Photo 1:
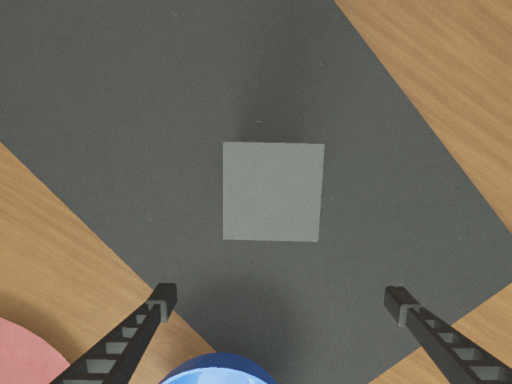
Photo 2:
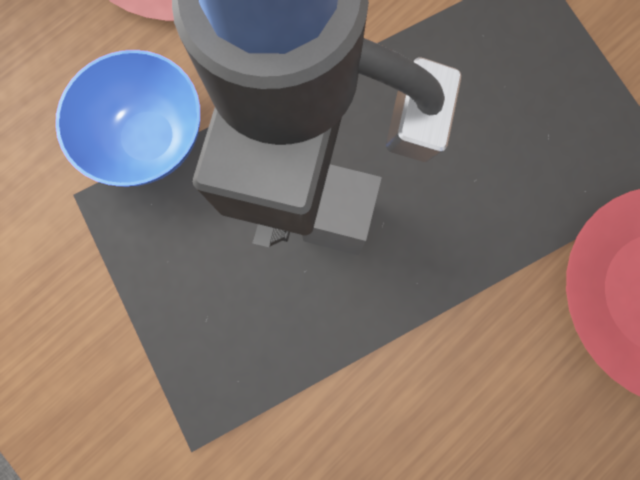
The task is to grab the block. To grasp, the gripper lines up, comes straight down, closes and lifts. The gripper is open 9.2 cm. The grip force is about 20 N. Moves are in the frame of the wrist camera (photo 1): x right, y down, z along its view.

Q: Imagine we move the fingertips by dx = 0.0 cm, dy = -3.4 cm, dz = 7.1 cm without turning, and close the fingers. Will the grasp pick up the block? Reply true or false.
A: true

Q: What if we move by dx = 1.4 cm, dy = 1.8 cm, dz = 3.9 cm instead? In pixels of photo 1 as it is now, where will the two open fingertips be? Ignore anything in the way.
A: (219, 299) and (376, 301)

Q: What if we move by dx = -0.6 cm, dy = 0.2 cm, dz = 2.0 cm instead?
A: (177, 282) and (354, 284)
